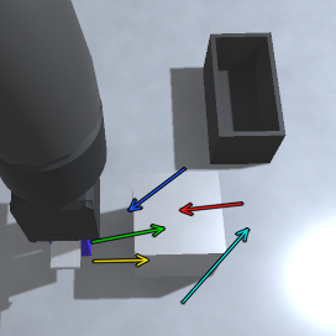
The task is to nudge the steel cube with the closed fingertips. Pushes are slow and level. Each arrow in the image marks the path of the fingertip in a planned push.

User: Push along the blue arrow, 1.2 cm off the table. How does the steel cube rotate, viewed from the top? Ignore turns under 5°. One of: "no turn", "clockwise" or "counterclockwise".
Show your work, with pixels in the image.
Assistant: The push goes from (184, 168) to (130, 209).
In the image, it goes mostly left.
The center of mass is at (174, 227). Projected to the push's height, it's at (172, 235).
The push's line passes above the center of mass.
Pushing left, above the center of mass, turns it counterclockwise.
Answer: counterclockwise
